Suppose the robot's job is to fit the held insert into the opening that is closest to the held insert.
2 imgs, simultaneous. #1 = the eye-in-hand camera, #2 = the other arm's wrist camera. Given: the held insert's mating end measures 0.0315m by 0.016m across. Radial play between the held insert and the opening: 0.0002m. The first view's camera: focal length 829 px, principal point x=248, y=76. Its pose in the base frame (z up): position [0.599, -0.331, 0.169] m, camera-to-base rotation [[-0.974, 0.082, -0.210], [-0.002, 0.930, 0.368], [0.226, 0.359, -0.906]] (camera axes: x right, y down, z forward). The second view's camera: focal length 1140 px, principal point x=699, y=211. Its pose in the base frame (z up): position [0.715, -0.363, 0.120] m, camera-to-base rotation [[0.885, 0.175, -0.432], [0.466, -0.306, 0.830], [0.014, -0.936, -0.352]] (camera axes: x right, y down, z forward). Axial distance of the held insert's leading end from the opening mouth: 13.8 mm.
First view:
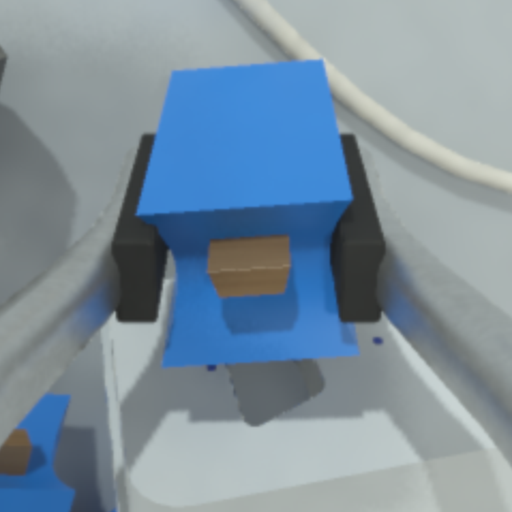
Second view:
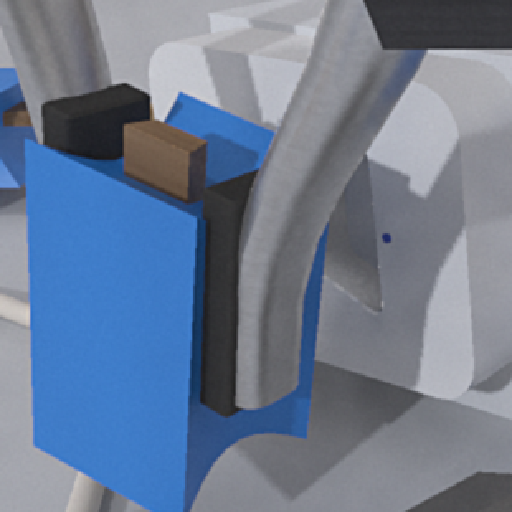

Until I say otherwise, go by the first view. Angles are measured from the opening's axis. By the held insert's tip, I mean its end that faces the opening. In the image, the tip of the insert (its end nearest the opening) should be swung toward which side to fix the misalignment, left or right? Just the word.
left
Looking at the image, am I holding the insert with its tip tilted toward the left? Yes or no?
No
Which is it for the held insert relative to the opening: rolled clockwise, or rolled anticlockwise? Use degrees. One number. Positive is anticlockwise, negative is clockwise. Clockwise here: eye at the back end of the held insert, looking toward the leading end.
-14
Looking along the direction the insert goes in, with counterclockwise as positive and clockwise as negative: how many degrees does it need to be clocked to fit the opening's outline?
14°
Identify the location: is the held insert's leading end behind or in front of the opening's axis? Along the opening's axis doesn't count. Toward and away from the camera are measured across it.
in front
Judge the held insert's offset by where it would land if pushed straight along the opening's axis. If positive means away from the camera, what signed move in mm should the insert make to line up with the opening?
+1 mm
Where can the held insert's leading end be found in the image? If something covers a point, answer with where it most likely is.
x=263, y=302
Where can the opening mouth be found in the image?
x=269, y=358
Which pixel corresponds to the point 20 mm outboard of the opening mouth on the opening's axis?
x=270, y=272
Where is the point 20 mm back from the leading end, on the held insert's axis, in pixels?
x=254, y=211
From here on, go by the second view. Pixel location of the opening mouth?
x=339, y=226
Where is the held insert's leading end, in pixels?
x=287, y=250
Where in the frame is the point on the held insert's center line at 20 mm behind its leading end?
x=199, y=295
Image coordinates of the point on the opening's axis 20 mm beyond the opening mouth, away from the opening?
x=253, y=263
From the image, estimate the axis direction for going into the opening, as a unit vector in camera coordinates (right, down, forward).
[0.47, -0.31, 0.83]
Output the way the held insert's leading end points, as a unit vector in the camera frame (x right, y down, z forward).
[0.38, -0.32, 0.86]
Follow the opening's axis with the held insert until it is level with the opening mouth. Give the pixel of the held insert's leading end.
x=345, y=225
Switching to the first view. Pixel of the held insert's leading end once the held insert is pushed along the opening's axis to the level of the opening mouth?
x=263, y=360
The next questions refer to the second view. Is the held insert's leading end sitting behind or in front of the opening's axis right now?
in front
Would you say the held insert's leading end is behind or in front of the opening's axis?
in front
